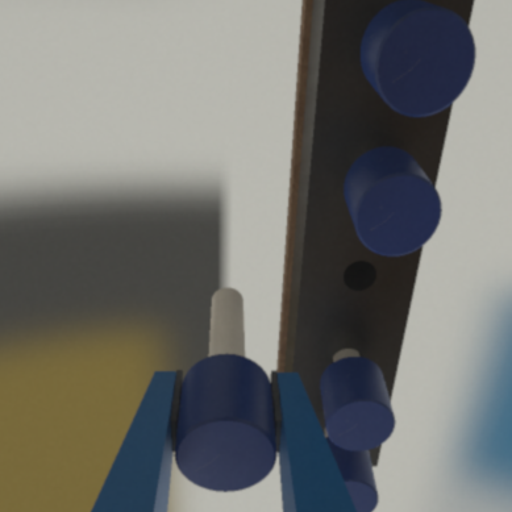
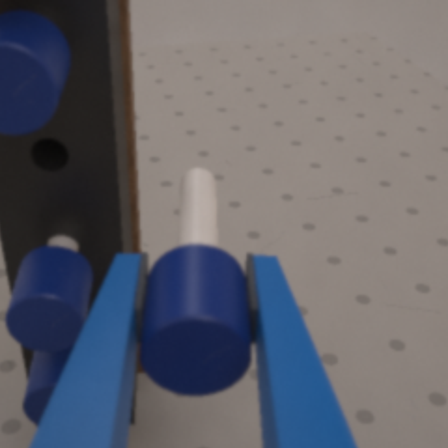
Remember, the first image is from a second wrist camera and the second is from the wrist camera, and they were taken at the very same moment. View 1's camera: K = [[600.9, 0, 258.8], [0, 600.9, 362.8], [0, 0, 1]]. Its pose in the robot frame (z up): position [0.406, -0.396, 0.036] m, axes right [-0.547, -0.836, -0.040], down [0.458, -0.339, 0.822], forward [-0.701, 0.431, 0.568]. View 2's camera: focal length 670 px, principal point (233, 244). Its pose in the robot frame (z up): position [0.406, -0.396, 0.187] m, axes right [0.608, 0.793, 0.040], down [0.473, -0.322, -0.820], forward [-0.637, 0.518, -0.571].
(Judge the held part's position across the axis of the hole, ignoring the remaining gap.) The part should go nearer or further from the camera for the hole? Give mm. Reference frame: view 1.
Further, 5.3 mm.
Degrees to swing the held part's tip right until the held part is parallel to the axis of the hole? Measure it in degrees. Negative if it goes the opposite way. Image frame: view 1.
2
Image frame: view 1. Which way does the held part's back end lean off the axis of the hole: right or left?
Right
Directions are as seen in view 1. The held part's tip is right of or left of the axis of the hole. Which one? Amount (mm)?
35.5 mm left
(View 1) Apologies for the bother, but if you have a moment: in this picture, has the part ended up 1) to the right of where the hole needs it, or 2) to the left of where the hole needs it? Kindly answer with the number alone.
2
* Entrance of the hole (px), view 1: (359, 276)
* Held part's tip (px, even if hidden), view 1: (227, 300)
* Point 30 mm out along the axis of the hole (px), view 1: (377, 333)
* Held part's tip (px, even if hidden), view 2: (198, 182)
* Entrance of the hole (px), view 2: (49, 154)
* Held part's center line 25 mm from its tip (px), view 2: (197, 244)
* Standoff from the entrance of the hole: 15.3 mm
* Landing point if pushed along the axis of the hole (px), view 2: (196, 152)
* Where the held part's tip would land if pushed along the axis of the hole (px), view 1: (230, 273)
